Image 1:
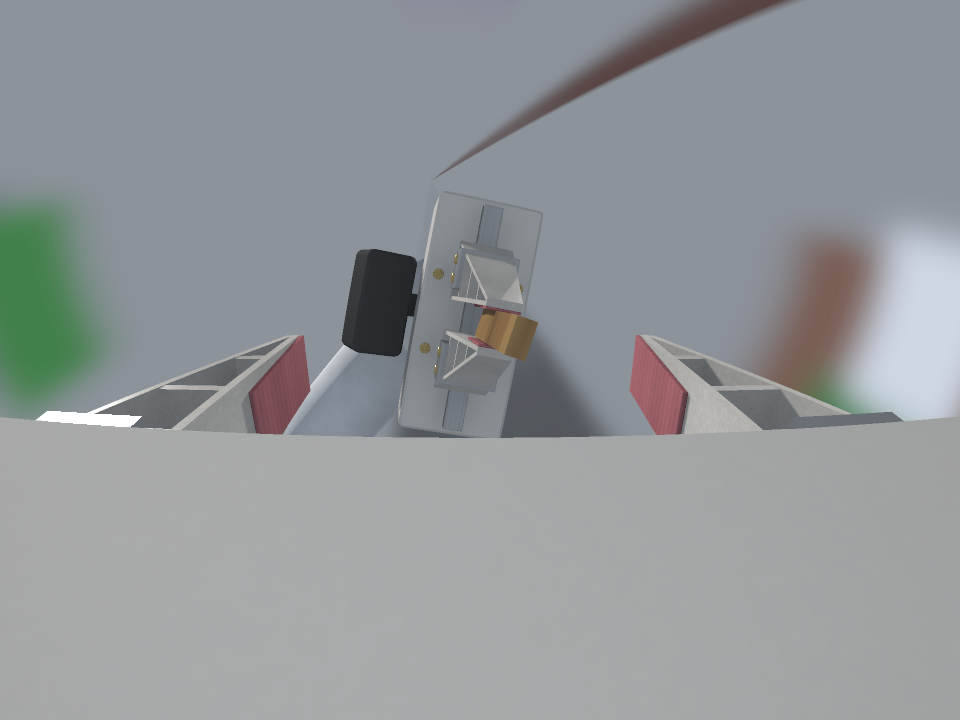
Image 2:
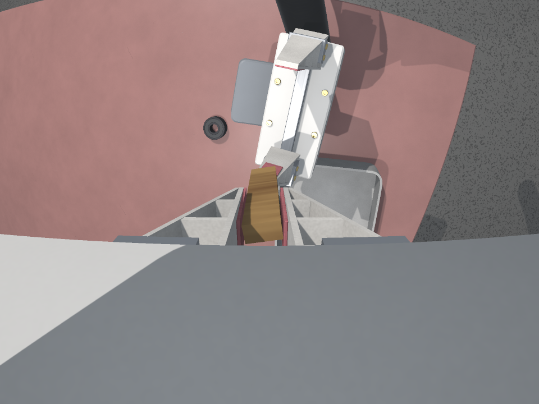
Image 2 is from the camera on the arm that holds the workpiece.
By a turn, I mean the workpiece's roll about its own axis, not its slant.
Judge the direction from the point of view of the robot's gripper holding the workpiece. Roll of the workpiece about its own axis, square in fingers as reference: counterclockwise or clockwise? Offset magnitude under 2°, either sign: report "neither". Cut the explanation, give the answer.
Counterclockwise
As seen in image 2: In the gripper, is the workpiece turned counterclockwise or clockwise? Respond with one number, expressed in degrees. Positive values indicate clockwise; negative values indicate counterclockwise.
-8
